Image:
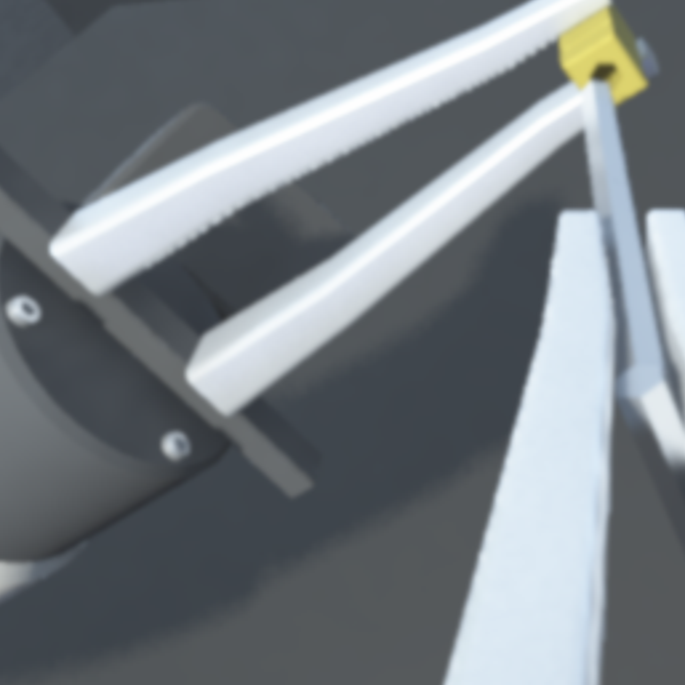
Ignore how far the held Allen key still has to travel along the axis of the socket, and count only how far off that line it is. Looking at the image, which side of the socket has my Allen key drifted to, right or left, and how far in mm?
Left, 2 mm
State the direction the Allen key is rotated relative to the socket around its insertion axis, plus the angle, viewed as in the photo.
clockwise, 13°
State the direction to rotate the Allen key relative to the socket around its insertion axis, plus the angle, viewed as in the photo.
counterclockwise, 13°
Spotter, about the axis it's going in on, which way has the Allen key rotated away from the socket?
Clockwise
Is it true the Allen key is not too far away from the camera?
Yes
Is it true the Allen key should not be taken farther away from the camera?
No
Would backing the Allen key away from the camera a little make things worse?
No
